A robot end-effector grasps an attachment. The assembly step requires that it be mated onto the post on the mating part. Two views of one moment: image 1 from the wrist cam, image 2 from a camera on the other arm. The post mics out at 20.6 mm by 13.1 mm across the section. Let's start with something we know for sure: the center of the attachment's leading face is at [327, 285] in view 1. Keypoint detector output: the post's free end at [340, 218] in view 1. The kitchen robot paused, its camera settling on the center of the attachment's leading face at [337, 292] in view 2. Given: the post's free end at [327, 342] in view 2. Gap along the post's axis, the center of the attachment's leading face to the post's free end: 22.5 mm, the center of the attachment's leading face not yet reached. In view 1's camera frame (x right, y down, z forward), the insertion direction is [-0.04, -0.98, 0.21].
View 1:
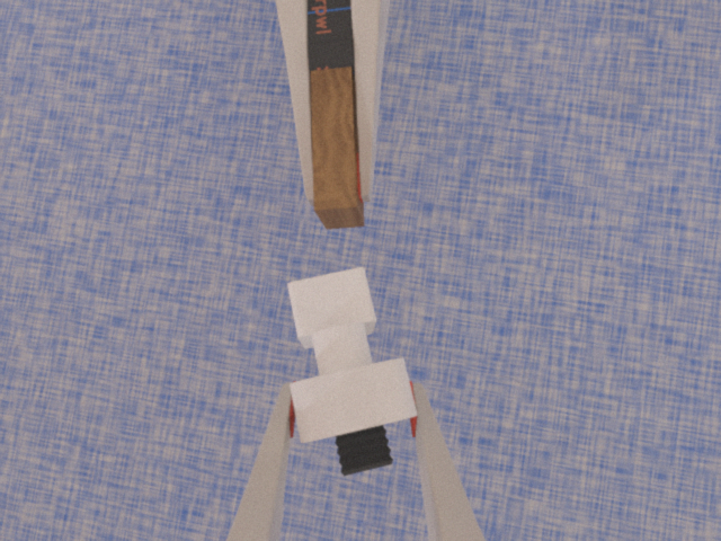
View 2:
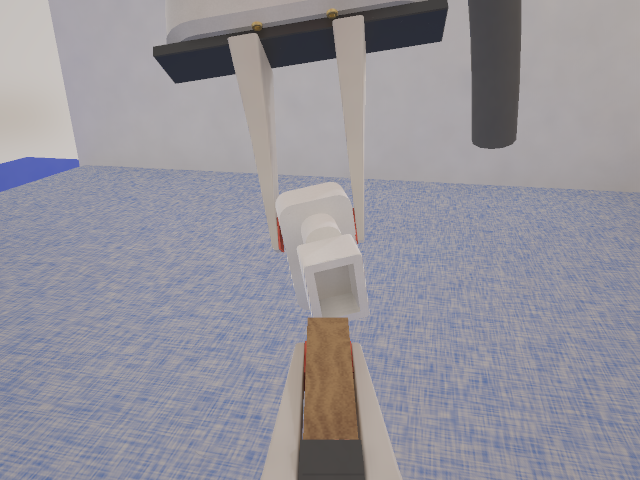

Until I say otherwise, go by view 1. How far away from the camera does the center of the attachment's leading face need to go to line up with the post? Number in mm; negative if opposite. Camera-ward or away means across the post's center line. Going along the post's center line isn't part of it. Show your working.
View 1: leading end at [327, 285], post at [340, 218]
View 2: leading end at [337, 292], post at [327, 342]
Let g be the gap along the axis, d the offset away from view 1's camera, and s the offset to the right in view 1
s ≈ -4.8 mm
In view 1 it looks 20.2 mm out along the axis: 0.95 g + 0.31 d = 20.2
In view 2 it looks 17.8 mm out along the axis: 0.65 g - 0.76 d - 0.11 s = 17.8
Solving: g = 22.4 mm, d = -3.5 mm
Final answer: 3.5

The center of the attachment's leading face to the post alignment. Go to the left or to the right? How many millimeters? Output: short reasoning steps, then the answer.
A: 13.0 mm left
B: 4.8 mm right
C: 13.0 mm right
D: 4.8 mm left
Leading end at [327, 285], post at [340, 218]
Gap along the axis ≈ 22.5 mm
Pushed straight on, it lands at [325, 215]
Its miss has a component of 15.1 px to the left
Scale that way ≈ 3.16 px/mm
Offset = 15.1 / 3.16 = 4.8 mm
Final answer: B

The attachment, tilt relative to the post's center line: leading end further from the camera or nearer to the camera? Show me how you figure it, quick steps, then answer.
If it were straight, the attachment would be seen about 79° from end-on
It's seen about 77° from end-on
Its tail end leans 79 - 77 = 2° nearer to the camera, so its leading end points further from the camera
Final answer: further

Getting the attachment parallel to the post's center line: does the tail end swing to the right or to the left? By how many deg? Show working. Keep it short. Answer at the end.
Leading end at [327, 285]
50 mm back along its center line: [363, 454]
If it were straight, that would be at [331, 458]
The difference has a component of 32.3 px to the right
At about 3.53 px/mm, that's 32.3 / 3.53 = 9.2 mm
Its tail end leans asin(9.2 / 50) = 11° that way, so its leading end points to the left
Final answer: left, 11°

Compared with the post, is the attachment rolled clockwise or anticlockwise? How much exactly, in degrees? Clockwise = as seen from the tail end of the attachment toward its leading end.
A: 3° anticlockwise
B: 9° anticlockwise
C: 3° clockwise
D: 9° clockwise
D

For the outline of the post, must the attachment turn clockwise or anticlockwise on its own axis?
anticlockwise

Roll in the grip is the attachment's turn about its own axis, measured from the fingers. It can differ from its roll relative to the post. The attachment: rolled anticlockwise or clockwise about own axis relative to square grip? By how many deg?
0°
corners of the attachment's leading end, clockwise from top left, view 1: [286, 282], [364, 266], [360, 288], [295, 302]
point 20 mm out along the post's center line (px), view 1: [342, 280]
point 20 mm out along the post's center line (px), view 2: [326, 306]
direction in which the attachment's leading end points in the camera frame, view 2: [0.19, 0.47, -0.86]
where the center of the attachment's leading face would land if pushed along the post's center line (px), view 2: [340, 331]

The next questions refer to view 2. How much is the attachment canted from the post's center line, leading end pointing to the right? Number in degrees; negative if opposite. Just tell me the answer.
11

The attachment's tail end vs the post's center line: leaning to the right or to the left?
left
